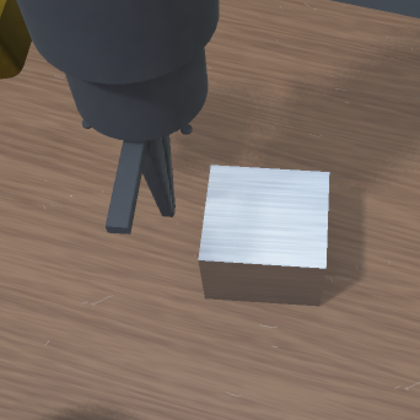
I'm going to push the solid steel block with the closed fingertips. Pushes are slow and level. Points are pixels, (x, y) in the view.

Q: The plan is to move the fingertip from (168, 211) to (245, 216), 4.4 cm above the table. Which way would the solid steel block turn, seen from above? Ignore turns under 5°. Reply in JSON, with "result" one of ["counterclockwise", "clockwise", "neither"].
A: {"result": "neither"}
